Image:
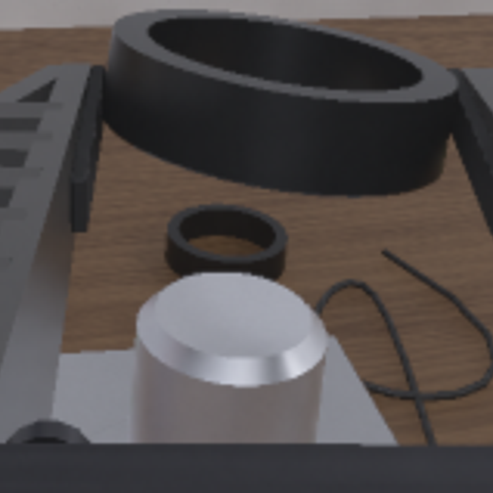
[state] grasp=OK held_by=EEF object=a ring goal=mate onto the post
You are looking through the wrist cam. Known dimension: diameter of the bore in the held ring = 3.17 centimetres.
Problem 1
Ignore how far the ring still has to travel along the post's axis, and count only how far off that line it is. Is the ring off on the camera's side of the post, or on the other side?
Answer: the camera's side
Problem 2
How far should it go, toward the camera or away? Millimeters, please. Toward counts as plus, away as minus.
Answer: -1 mm
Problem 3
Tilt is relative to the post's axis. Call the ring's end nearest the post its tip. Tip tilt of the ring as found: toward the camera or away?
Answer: As found, the tip is tilted 7° toward the camera.
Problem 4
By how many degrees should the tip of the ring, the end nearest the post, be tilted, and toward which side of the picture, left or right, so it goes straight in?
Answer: 3° to the right
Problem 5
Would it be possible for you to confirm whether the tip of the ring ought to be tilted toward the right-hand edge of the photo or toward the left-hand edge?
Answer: It ought to be tilted toward the right-hand edge.
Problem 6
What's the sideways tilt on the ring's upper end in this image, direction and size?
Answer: Right, 3°
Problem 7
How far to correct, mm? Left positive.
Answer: 2 mm
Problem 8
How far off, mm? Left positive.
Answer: -2 mm
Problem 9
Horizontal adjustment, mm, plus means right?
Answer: -2 mm
